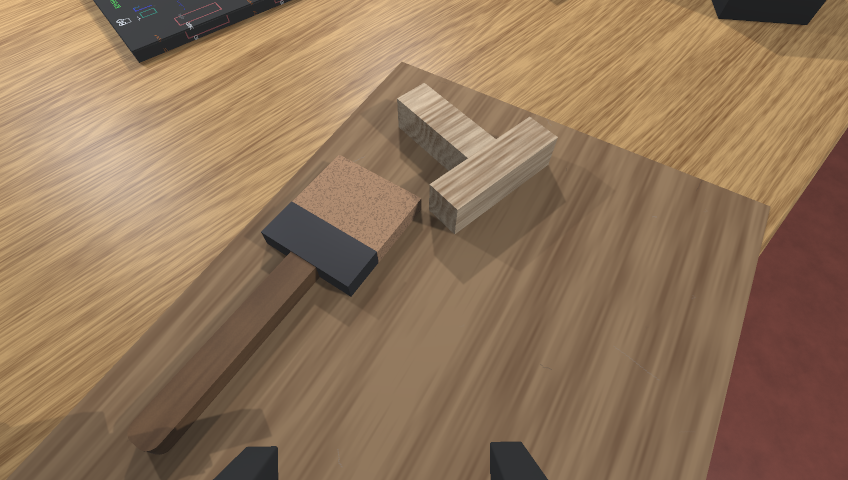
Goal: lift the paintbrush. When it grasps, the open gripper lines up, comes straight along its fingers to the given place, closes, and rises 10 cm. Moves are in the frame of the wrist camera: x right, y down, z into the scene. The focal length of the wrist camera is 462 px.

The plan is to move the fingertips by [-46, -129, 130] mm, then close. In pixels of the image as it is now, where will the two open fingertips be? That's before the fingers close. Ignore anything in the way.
[269, 124] and [375, 123]

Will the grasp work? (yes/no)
no

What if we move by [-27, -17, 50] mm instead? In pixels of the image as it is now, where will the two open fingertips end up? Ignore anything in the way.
[249, 359] and [402, 356]
